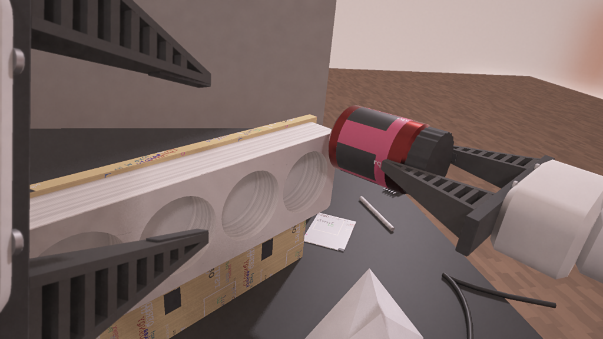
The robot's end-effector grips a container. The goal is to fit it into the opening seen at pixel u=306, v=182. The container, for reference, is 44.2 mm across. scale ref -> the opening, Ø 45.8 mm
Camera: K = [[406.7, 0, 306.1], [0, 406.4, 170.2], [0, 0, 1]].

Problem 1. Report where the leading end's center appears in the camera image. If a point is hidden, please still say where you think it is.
(345, 137)

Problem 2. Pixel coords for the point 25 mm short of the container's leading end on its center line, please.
(378, 147)

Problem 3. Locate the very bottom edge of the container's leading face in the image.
(334, 164)

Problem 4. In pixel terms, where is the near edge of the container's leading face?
(331, 128)

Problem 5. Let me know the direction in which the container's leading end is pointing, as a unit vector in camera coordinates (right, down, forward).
[-0.77, -0.31, 0.56]

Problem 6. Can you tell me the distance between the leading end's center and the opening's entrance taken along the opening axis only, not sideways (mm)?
14

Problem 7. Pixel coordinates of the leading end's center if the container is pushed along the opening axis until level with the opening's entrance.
(329, 131)

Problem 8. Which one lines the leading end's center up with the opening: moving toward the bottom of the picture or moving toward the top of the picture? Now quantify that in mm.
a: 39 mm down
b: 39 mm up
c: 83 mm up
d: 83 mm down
a

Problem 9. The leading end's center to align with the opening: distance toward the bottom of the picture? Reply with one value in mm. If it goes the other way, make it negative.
39

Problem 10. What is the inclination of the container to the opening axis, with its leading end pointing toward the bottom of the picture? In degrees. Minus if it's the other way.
2.1

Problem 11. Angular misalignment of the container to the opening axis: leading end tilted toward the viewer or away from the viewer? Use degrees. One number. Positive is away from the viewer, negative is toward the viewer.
-1.4

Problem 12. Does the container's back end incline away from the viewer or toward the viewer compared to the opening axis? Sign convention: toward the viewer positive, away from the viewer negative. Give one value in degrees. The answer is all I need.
-1.4
